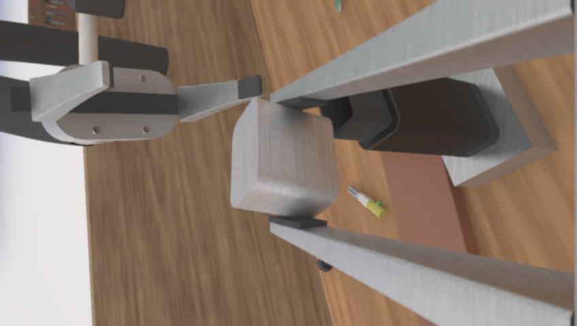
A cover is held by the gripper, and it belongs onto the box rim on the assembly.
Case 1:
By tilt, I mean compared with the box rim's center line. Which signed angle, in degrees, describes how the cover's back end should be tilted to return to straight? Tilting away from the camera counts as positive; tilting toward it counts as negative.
-11.9°

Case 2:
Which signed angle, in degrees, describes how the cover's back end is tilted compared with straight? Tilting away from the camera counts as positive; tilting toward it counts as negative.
+11.9°

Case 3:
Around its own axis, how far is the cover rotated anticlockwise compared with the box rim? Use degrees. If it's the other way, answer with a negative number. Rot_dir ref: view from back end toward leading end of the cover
0.3

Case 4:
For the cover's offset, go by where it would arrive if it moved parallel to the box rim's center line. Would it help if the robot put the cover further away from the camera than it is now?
Yes

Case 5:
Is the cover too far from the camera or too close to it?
Too close to the camera, by 11 mm.

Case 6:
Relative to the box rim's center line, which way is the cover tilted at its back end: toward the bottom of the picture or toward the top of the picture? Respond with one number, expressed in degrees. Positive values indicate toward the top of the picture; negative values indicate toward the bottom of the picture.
8.2

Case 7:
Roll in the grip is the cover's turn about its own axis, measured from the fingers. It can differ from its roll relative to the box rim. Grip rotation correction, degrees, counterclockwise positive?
-28.1°

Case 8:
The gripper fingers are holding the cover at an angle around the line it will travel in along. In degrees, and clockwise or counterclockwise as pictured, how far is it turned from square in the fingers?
28.1 degrees, counterclockwise

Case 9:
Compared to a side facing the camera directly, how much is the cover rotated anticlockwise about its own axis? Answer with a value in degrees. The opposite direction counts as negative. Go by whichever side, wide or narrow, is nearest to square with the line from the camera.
33.4
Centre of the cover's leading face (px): (318, 168)
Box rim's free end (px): (332, 98)
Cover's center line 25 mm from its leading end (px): (256, 154)
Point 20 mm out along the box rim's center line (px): (293, 92)
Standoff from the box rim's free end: 13 mm
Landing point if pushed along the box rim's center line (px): (344, 169)
